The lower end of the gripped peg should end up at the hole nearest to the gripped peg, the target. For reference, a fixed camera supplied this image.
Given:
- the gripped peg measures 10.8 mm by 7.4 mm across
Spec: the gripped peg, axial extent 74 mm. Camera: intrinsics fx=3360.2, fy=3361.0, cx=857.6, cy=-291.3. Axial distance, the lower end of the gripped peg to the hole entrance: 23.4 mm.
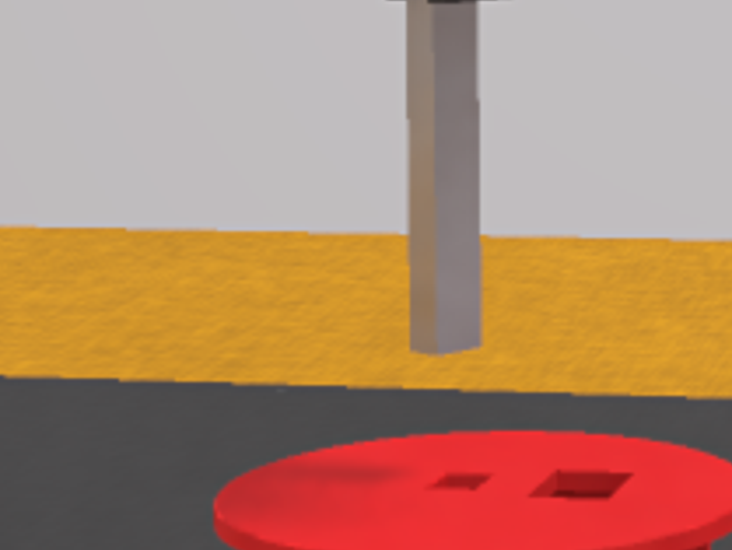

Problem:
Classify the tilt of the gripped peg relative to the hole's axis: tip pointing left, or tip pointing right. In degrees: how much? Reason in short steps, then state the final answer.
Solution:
Tip at (446, 349)
50 mm back along its center line: (442, 73)
If it were straight, that would be at (444, 73)
The difference has a component of 1.6 px left
At about 5.56 px/mm, that's 1.6 / 5.56 = 0.3 mm
Its top leans asin(0.3 / 50) = 0° that way
Final answer: 0°
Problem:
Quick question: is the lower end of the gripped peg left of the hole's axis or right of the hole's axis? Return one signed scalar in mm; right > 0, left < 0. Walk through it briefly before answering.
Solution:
Tip at (446, 349), hole at (460, 480)
Gap along the axis ≈ 23.4 mm
Pushed straight in, it lands at (446, 478)
Its miss has a component of 13.2 px left
Scale that way ≈ 5.57 px/mm
Offset = 13.2 / 5.57 = 2.4 mm
Final answer: -2.4
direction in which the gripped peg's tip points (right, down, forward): [0.01, 1.00, 0.00]
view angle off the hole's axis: 77°
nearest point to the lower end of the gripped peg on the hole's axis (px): (459, 351)
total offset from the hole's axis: 3.0 mm
